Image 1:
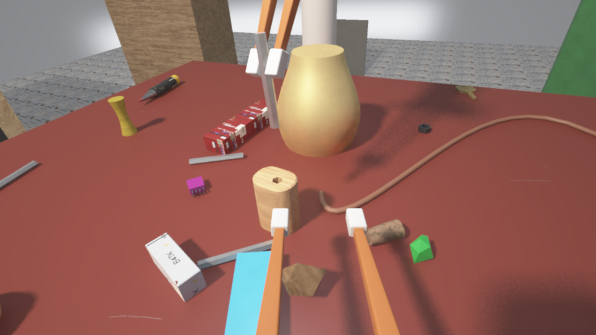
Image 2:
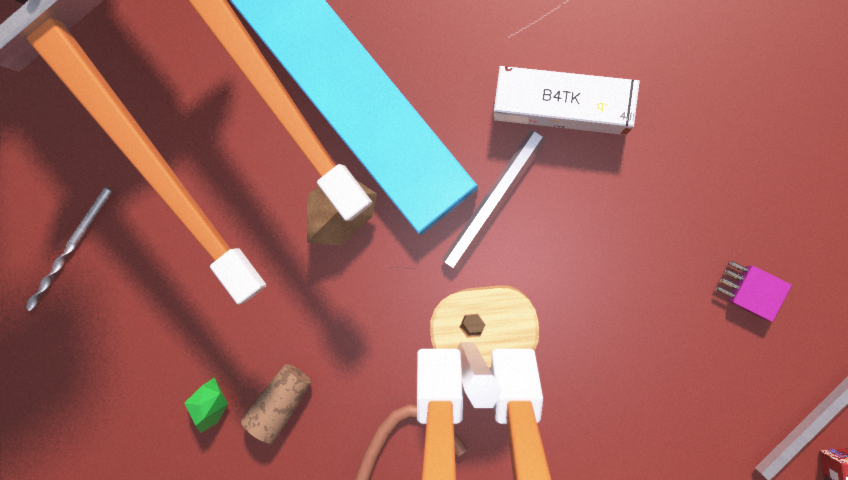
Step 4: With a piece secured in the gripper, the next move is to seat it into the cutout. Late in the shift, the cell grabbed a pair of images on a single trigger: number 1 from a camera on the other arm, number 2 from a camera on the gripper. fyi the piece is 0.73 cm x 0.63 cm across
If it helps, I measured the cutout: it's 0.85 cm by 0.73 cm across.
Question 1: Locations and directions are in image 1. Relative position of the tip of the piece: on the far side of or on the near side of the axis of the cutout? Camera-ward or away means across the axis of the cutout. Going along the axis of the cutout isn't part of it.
Far side

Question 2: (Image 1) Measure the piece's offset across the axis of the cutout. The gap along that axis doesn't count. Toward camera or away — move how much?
3.4 mm toward the camera.

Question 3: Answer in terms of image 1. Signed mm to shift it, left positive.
2.7 mm

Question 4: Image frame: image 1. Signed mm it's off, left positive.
-2.7 mm

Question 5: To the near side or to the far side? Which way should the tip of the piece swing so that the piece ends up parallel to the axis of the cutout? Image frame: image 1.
Far side

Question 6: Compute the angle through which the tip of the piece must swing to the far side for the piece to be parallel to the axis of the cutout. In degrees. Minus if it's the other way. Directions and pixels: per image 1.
5

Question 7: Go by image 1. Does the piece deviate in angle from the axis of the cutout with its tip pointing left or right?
Right

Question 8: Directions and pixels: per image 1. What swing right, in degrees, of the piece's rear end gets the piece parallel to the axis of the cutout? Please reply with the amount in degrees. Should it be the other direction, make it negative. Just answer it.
3
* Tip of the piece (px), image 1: (275, 126)
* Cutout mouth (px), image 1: (277, 179)
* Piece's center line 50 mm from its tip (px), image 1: (262, 50)
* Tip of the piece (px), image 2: (467, 353)
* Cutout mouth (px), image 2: (472, 326)
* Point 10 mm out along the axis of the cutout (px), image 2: (471, 328)
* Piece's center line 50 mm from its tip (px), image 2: (480, 383)
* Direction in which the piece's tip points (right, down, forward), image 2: [0.00, 0.02, 1.00]
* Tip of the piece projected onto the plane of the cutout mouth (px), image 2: (473, 339)
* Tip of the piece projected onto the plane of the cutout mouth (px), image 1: (280, 176)

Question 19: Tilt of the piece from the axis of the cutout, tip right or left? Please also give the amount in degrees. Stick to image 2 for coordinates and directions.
Left, 6 degrees

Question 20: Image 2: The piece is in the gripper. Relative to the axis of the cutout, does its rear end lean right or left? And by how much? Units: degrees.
Right, 6 degrees
